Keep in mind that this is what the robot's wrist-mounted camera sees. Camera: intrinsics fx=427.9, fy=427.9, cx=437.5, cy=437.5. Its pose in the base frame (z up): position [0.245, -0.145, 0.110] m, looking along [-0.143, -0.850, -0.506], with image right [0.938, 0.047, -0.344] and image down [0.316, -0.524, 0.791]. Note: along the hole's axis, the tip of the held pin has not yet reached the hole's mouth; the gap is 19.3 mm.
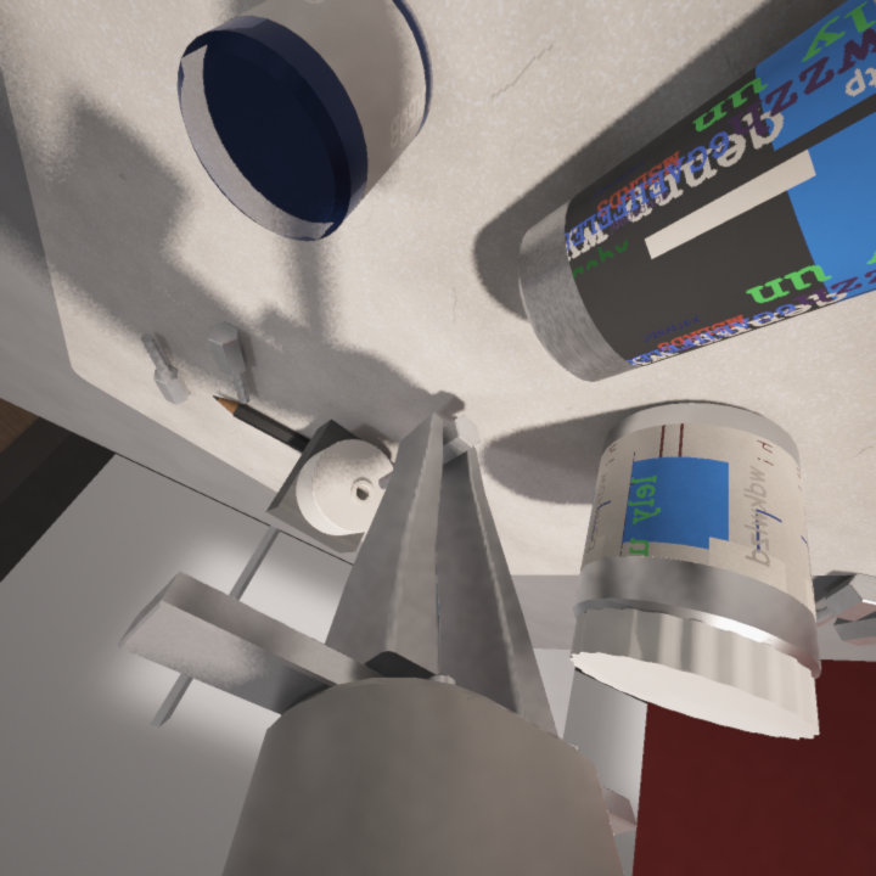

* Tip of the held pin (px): [383, 483]
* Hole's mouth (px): [363, 492]
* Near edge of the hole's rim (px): [357, 494]
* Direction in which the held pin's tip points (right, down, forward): [-0.65, 0.43, 0.62]
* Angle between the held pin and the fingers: 72 degrees
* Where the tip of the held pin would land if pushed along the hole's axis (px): [364, 489]
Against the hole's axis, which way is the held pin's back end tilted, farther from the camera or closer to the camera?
Farther
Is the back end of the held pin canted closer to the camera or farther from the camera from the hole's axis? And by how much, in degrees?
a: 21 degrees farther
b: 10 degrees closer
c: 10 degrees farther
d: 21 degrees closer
c
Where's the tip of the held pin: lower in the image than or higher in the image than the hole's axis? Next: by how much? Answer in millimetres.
1.0 mm higher
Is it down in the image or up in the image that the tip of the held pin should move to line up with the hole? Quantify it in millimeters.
1.0 mm down
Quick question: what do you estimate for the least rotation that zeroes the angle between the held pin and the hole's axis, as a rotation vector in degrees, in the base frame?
[12, -8, 0]
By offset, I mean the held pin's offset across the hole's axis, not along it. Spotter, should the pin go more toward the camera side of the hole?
Yes
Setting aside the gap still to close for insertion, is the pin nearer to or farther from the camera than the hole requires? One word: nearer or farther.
farther
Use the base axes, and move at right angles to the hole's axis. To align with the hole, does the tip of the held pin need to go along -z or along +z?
+z
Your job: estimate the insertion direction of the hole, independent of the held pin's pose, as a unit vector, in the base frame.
[-0.59, -0.81, 0.00]
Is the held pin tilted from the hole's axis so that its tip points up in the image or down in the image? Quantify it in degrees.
10 degrees down
